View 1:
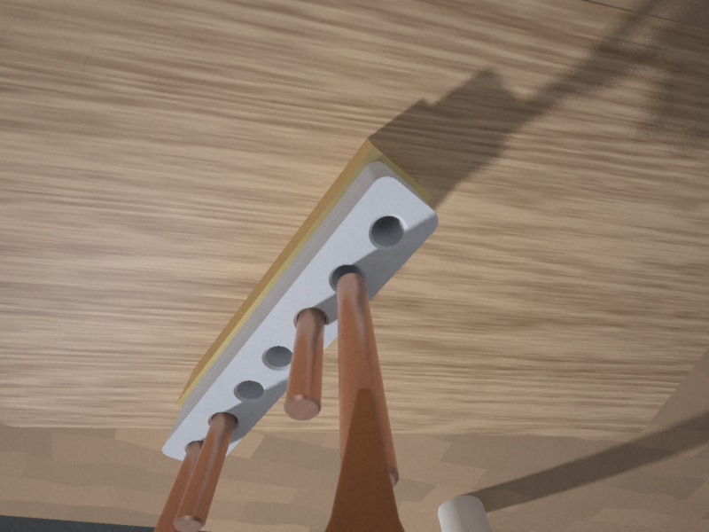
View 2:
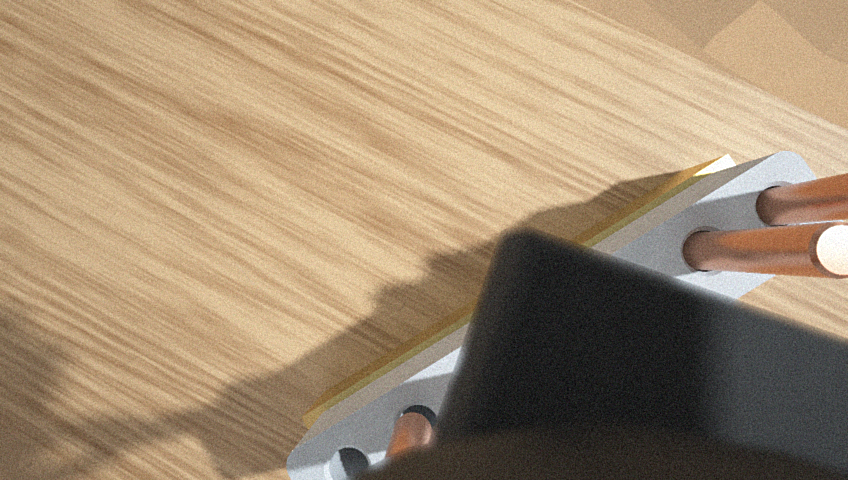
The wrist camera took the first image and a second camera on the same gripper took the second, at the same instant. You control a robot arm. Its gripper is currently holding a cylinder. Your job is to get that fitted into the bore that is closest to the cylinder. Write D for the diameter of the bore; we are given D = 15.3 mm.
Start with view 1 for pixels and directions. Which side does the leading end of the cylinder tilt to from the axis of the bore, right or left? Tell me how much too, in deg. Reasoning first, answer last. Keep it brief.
Leading end at (351, 284)
50 mm back along its center line: (358, 359)
If it were straight, that would be at (358, 359)
The difference has a component of 0.0 px left
At about 2.93 px/mm, that's 0.0 / 2.93 = 0.0 mm
Its rear end leans asin(0.0 / 50) = 0° that way
=> 0 deg
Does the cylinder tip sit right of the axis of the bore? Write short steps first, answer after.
Leading end at (351, 284), bore at (347, 279)
Gap along the axis ≈ 4.9 mm
Pushed straight in, it lands at (350, 279)
Its miss has a component of 3.4 px right
Scale that way ≈ 2.04 px/mm
Offset = 3.4 / 2.04 = 1.7 mm
=> yes
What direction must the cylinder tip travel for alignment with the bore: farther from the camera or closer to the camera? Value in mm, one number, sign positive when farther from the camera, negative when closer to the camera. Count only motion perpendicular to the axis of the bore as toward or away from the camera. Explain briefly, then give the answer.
View 1: leading end at (351, 284), bore at (347, 279)
View 2: leading end at (412, 430), bore at (418, 427)
Let g be the gap along the axis, d the offset away from view 1's camera, and s the offset to the right in view 1
s ≈ 1.7 mm
In view 1 it looks 2.5 mm out along the axis: 0.5 g + 0.87 d - 0.01 s = 2.5
In view 2 it looks 1.6 mm out along the axis: 0.38 g - 0.92 d - 0.1 s = 1.6
Solving: g = 4.9 mm, d = 0.1 mm
=> -0.1
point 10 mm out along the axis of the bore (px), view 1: (348, 290)
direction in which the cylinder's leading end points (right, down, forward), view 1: [-0.08, -0.46, 0.89]
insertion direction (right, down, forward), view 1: [-0.08, -0.46, 0.89]
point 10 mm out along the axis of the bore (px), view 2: (416, 438)
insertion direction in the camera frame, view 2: [0.06, 0.04, 1.00]
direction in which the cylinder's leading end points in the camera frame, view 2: [0.06, 0.04, 1.00]
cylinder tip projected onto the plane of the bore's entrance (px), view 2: (414, 425)
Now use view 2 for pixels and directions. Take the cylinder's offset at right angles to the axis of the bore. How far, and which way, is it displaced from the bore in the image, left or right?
1.7 mm left
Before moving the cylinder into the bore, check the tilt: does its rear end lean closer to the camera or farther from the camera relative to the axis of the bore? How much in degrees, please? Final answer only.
0 deg
